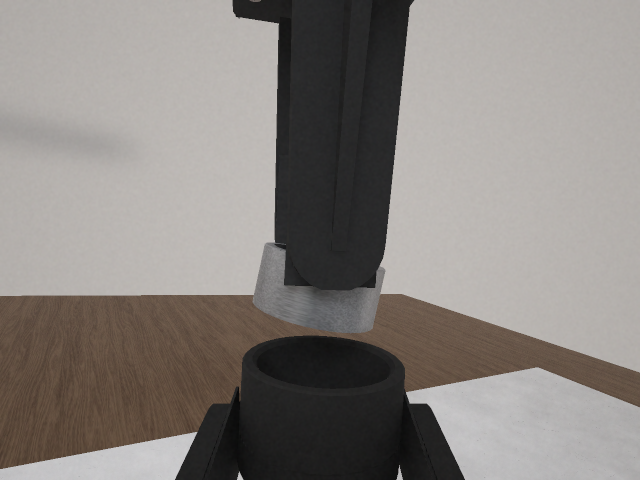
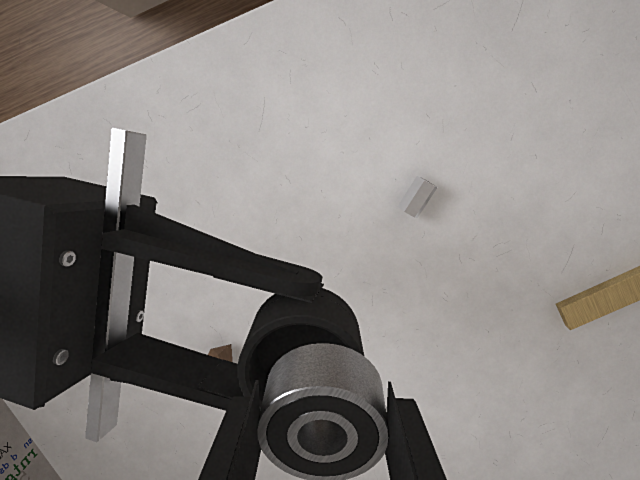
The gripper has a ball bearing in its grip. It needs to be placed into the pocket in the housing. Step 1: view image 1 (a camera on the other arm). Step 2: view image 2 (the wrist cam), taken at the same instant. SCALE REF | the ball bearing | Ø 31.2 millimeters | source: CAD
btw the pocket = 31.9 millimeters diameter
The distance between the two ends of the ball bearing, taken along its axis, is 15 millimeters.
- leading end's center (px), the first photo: (313, 311)
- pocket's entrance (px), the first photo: (323, 358)
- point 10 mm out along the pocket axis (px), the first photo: (326, 317)
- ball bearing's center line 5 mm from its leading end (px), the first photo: (317, 292)
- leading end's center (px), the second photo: (324, 390)
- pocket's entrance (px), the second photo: (301, 375)
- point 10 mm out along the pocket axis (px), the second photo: (299, 397)
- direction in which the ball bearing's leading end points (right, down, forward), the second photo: [0.04, -0.39, 0.92]
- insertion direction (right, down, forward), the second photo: [0.01, -0.25, 0.97]
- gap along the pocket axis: 9.8 mm
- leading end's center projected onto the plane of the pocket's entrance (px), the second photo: (324, 369)
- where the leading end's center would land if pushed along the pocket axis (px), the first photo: (310, 349)

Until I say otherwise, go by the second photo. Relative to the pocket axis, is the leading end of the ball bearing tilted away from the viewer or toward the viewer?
toward

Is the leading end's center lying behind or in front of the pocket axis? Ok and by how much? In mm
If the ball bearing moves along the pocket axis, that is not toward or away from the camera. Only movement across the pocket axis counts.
in front, 2.3 mm

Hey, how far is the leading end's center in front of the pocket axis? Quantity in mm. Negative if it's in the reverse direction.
2.3

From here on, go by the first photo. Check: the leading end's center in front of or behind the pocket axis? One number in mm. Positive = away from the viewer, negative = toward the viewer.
6.2

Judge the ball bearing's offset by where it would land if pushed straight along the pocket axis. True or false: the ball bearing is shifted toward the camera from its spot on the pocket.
False
